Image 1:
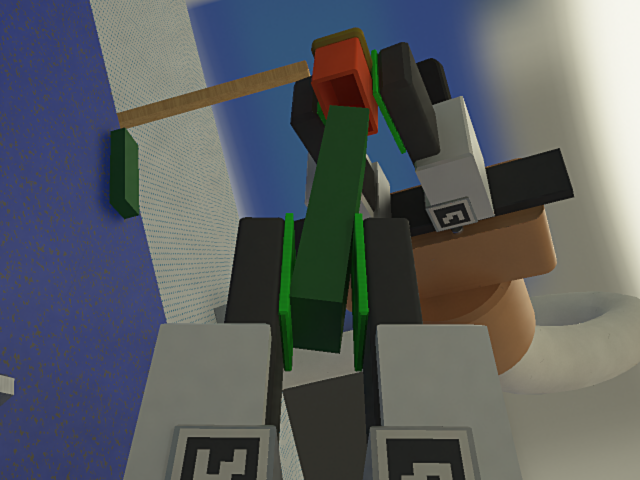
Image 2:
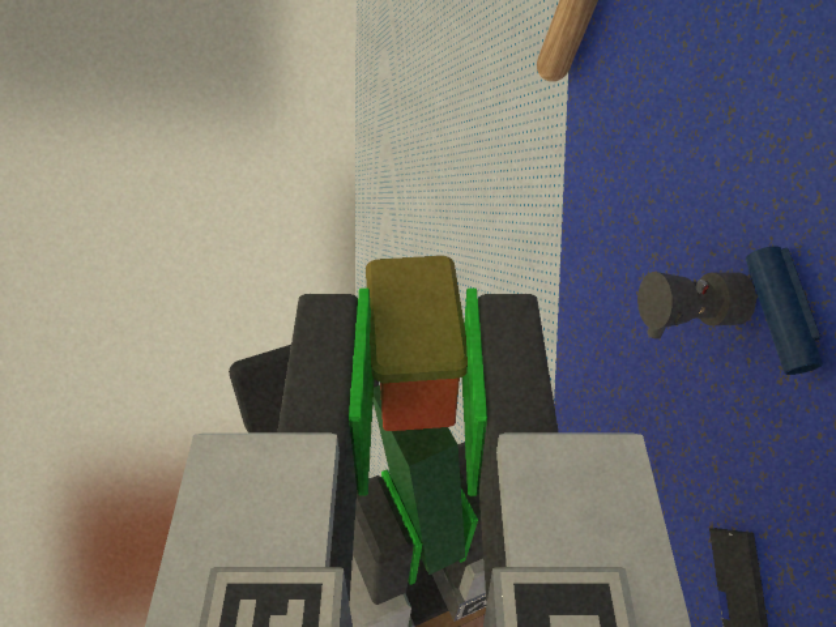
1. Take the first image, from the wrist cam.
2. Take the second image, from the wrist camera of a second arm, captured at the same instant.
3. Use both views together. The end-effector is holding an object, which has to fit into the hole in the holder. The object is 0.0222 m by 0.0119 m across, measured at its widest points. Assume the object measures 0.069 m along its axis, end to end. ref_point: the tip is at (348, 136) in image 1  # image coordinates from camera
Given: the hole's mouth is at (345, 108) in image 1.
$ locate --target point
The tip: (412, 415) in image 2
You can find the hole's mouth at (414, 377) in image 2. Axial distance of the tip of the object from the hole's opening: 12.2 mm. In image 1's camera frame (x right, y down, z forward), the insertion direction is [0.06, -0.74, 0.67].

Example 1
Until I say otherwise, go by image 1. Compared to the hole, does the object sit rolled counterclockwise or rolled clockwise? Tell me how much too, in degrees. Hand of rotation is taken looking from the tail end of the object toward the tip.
clockwise, 19.7°
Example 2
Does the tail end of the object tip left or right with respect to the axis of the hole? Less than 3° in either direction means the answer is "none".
left
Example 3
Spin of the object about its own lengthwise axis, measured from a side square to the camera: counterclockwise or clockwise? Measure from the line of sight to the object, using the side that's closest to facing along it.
counterclockwise
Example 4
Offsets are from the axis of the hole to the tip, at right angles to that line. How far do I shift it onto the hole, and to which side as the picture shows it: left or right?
1.3 mm to the left
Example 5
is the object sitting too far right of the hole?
yes
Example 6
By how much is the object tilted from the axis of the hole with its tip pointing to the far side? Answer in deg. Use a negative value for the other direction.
-1.6
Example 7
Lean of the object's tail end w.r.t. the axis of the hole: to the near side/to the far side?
far side
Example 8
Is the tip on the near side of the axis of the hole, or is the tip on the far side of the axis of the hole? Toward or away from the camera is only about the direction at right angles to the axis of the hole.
far side
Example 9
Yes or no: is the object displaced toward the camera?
No
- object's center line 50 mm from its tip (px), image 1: (326, 261)
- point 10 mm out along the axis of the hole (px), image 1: (344, 126)
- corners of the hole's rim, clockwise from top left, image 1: (315, 83), (353, 73), (373, 130), (338, 139)
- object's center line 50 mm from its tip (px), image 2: (426, 506)
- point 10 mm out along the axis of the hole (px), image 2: (414, 402)
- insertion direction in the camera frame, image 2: [0.01, -0.63, -0.78]
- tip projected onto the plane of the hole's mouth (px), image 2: (412, 386)
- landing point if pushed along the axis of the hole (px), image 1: (349, 113)
